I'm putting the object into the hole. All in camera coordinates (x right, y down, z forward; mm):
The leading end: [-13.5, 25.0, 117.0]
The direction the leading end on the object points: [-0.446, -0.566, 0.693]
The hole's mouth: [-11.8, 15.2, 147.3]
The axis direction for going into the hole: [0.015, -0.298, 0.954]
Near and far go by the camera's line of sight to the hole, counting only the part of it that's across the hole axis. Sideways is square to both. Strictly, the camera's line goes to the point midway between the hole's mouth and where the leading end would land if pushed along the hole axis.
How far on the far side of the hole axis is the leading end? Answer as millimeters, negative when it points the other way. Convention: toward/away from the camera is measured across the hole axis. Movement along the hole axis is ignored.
0.6

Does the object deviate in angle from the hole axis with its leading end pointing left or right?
left

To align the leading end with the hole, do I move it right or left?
right

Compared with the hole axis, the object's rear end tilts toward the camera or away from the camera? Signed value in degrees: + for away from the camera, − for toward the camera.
14.6
